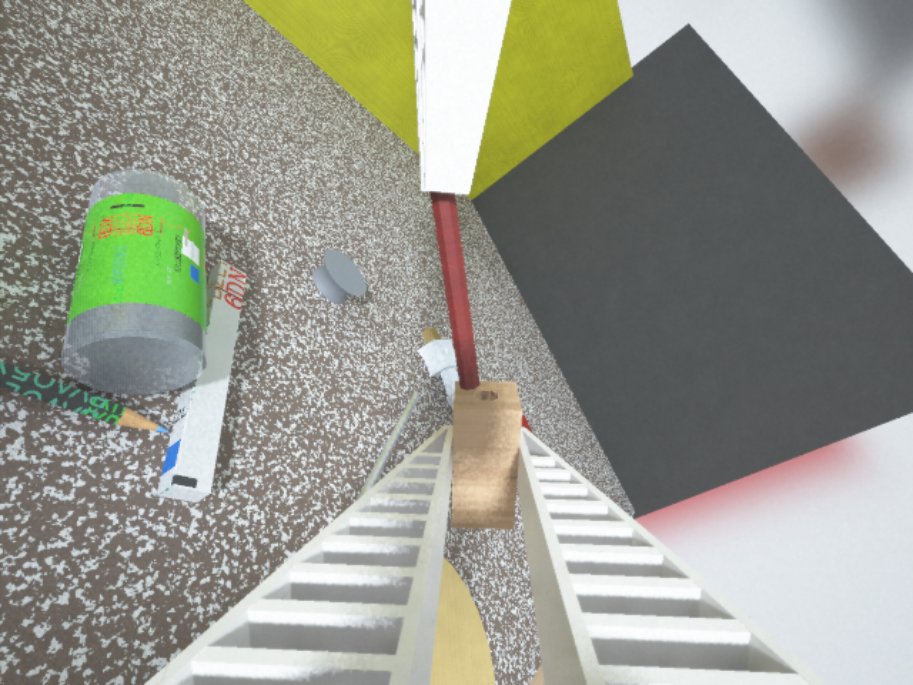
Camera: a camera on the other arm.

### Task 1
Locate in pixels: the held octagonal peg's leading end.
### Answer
(469, 384)
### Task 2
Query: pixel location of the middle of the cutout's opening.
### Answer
(486, 394)
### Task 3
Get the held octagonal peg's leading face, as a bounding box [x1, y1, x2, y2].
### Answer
[459, 379, 479, 390]
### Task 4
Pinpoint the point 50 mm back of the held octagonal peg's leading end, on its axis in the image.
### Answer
(447, 231)
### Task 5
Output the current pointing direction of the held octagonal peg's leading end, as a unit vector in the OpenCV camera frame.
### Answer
[0.13, 0.90, 0.42]
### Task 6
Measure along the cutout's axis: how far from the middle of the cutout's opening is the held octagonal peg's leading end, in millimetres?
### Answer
3.5 mm
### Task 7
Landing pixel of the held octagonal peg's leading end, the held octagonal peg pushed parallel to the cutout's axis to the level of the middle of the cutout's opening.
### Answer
(469, 394)
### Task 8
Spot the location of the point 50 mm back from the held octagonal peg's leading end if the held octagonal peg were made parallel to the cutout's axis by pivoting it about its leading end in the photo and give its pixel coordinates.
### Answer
(473, 227)
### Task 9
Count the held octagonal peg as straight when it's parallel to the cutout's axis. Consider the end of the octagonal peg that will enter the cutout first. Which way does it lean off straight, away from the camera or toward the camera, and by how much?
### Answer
Away from the camera, 6°
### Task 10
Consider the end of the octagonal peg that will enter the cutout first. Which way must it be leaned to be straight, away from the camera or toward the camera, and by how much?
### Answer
Toward the camera, 6°
